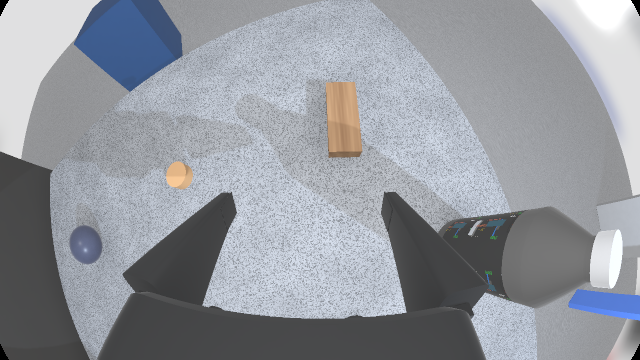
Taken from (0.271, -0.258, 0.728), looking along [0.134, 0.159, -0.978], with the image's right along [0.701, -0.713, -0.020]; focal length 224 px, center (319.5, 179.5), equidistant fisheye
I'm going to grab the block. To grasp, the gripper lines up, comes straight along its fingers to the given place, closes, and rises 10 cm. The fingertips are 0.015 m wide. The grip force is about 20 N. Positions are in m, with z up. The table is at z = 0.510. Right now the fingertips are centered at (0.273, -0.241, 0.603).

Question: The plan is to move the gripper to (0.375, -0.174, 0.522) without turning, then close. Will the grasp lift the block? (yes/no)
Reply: yes
